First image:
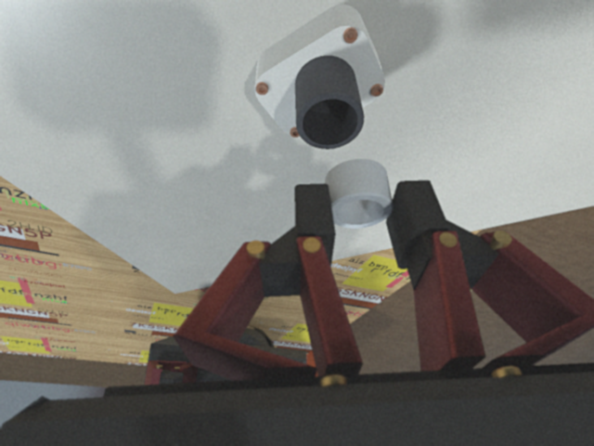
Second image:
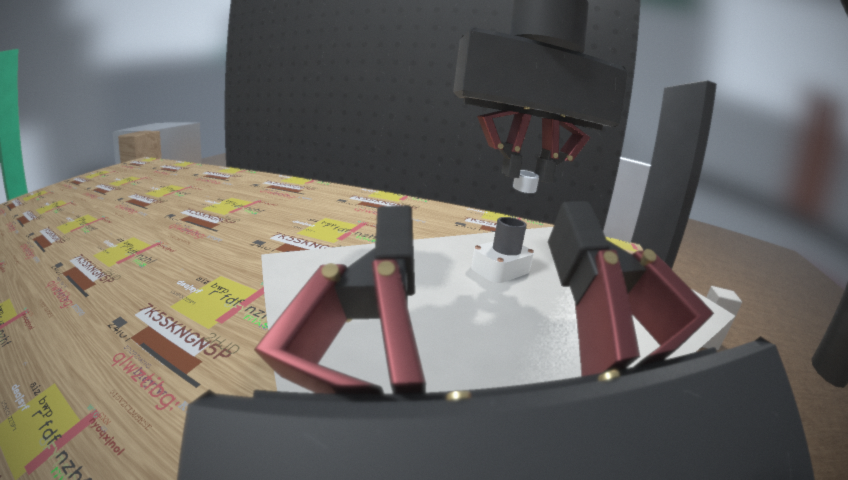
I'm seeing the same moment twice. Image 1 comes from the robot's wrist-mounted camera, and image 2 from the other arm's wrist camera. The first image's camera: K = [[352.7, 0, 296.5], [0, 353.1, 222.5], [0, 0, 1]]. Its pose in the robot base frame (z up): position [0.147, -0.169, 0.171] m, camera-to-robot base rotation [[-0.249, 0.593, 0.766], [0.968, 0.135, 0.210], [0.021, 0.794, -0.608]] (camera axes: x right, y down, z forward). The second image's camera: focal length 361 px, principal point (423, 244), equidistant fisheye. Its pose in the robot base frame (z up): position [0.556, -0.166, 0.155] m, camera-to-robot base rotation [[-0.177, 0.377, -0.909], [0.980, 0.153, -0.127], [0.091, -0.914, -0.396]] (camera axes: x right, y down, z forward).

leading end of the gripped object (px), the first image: (355, 179)
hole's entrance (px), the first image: (330, 123)
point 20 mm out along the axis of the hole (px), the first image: (334, 156)
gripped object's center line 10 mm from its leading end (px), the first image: (358, 202)
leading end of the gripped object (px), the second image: (524, 188)
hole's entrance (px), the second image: (512, 221)
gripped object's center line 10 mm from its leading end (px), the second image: (526, 178)
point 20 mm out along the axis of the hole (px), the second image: (515, 201)
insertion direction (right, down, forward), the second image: [-0.09, 0.91, 0.40]
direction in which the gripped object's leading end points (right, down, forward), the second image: [-0.10, 0.86, 0.50]
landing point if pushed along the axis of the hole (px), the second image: (518, 222)
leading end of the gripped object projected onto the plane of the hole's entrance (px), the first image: (345, 121)
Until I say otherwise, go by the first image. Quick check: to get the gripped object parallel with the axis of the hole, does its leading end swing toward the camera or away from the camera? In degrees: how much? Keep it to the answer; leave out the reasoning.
away, 6°
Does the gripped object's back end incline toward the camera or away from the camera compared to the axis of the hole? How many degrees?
away, 6°
